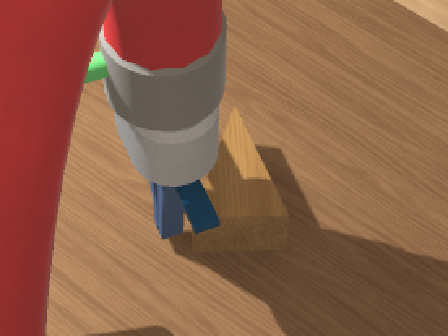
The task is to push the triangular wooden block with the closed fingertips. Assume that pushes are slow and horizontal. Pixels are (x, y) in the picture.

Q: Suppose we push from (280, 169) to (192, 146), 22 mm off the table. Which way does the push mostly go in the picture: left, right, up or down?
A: left

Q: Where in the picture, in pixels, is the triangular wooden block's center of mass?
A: (237, 195)

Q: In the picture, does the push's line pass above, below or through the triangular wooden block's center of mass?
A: Above it

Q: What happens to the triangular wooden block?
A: It slides, and turns counterclockwise by about 40° (seen from above).
